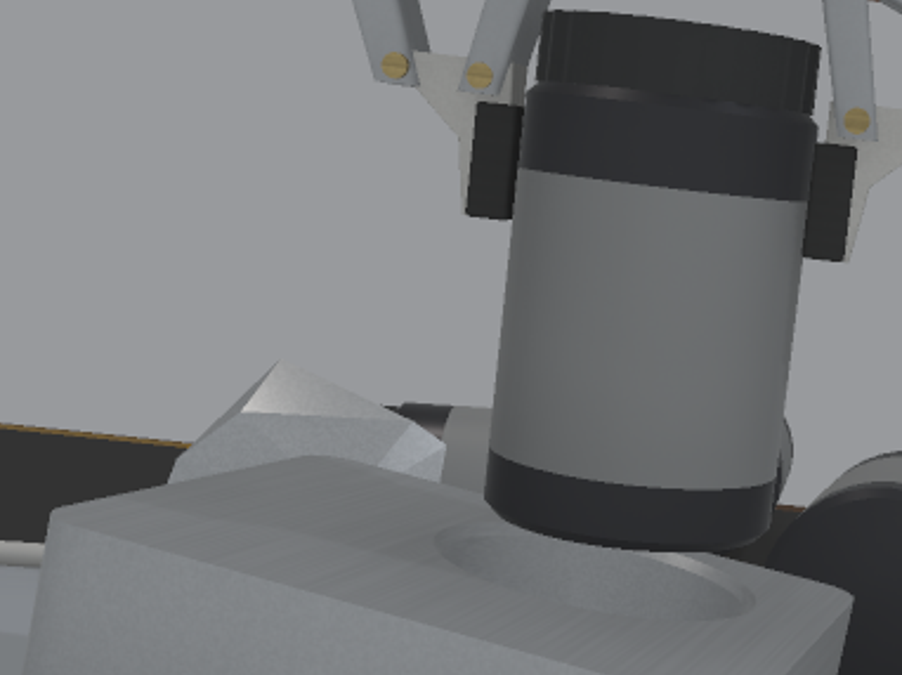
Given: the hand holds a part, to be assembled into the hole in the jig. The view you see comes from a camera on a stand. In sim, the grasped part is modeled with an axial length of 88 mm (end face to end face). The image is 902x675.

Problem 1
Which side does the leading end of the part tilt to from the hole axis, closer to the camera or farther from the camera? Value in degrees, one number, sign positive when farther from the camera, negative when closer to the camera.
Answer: 1

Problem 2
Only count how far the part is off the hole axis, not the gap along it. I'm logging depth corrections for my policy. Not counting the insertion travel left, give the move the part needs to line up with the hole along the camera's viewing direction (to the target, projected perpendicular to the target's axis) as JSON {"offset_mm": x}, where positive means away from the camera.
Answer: {"offset_mm": 3}

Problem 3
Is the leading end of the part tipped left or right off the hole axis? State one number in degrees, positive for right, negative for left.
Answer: 5

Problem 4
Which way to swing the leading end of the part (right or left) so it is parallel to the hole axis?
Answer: left

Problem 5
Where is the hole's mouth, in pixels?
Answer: [596, 568]

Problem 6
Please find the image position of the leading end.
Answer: [626, 519]

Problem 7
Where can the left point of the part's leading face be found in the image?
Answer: [494, 504]

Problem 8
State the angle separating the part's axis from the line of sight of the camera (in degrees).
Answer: 78 degrees

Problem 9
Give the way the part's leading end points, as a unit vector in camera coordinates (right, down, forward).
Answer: [-0.12, 0.99, 0.10]

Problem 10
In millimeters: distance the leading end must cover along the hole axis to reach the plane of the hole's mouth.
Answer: 11 mm

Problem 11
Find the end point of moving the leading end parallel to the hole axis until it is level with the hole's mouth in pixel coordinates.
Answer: [614, 576]

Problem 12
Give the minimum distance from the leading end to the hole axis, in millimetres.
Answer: 5 mm
